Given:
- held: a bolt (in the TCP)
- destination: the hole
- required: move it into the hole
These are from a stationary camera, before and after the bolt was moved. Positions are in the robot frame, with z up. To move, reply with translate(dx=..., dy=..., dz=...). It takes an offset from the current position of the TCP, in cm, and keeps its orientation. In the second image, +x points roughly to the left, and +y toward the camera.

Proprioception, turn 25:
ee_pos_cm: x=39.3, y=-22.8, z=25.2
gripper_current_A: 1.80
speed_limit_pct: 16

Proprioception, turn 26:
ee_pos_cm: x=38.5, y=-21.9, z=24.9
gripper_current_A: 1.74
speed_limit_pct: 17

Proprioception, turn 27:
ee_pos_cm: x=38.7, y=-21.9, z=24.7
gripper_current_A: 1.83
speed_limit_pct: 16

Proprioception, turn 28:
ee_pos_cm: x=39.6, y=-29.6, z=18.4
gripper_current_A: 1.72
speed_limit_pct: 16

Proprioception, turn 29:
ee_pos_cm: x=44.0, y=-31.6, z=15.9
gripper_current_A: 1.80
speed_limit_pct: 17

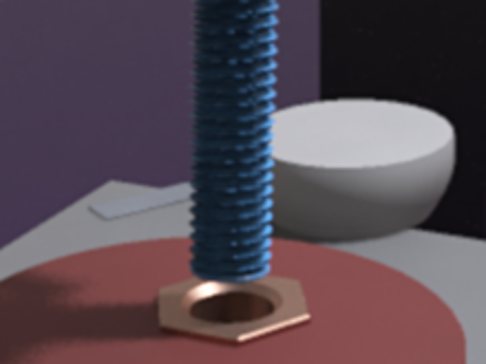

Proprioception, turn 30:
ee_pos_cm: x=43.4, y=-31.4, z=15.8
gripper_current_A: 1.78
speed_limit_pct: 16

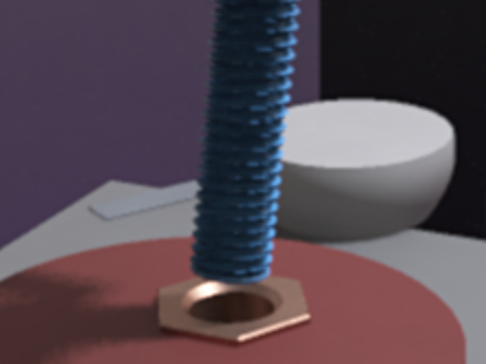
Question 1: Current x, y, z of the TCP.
x=43.4, y=-31.4, z=15.8
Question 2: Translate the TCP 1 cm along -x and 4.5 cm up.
translate(dx=-1.0, dy=0.0, dz=4.5)
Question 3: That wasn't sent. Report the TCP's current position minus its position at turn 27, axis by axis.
x=4.7, y=-9.5, z=-8.9
